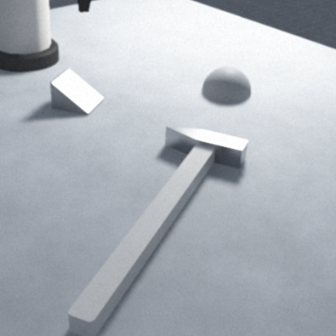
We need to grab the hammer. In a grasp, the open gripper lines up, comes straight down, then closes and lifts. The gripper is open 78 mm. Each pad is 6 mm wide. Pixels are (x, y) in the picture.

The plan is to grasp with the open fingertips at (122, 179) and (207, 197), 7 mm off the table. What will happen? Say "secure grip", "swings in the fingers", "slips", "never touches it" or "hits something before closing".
swings in the fingers
